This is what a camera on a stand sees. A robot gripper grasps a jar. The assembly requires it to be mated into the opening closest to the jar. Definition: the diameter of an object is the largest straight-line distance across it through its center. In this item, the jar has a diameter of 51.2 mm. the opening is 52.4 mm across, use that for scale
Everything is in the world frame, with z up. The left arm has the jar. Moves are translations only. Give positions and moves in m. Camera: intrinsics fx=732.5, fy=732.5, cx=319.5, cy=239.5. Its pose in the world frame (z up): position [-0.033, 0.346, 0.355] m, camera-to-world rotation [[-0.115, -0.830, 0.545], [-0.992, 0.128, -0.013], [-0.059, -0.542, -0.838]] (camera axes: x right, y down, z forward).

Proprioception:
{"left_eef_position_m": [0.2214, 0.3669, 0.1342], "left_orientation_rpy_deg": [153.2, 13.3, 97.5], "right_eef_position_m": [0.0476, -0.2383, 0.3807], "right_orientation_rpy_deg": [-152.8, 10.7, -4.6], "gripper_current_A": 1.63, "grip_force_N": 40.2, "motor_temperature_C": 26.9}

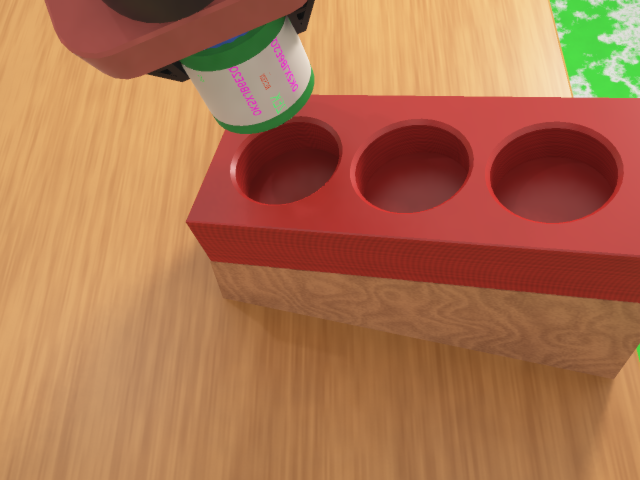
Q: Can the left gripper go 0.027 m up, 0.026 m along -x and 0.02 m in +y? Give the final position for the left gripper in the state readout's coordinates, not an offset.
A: [0.1954, 0.3869, 0.1612]
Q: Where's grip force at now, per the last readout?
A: 40.2 N
